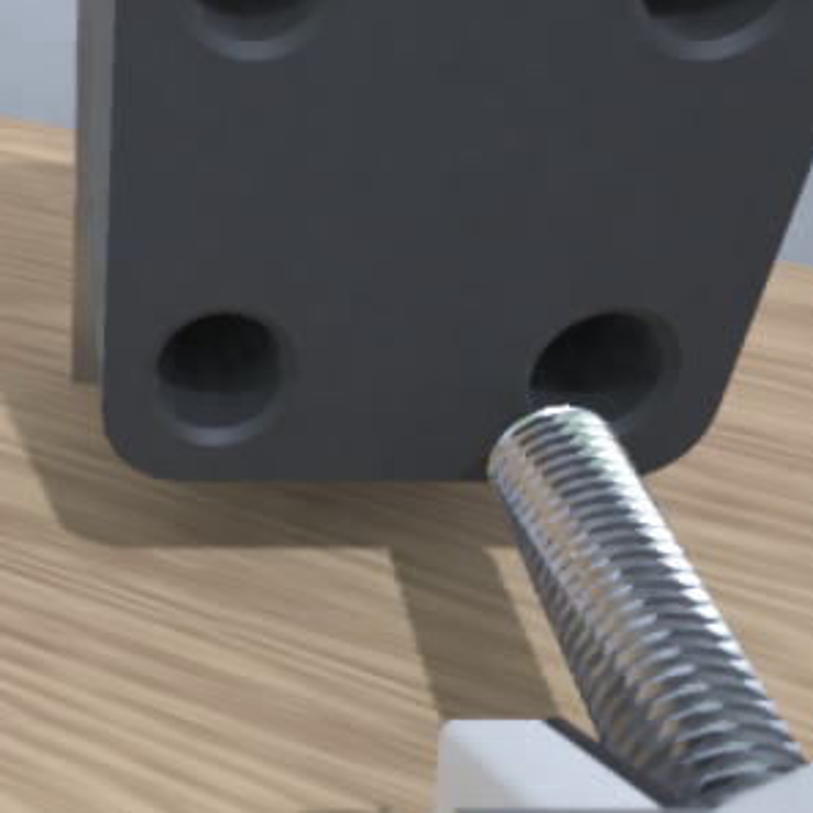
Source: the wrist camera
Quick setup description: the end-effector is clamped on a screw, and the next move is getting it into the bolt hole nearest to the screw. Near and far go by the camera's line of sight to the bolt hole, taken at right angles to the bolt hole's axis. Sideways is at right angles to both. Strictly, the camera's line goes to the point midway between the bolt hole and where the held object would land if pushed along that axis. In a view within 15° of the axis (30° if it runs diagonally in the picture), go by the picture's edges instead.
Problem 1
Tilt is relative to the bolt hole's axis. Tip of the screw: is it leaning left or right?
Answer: Right.

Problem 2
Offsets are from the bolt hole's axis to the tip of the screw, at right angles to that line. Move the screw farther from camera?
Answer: No

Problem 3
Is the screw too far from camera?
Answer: Yes

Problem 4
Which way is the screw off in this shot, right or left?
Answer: It's off to the left.

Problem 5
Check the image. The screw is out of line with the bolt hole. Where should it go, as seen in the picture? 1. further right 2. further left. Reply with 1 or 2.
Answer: 1
